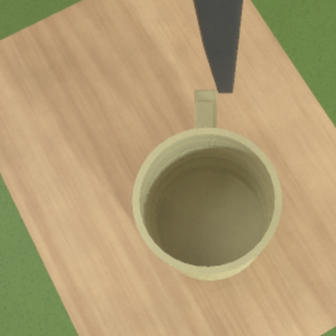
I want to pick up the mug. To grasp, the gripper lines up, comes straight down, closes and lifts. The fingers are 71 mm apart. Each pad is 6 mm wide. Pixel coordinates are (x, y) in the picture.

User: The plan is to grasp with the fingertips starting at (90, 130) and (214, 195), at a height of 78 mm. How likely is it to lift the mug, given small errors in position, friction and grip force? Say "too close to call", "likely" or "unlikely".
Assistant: unlikely
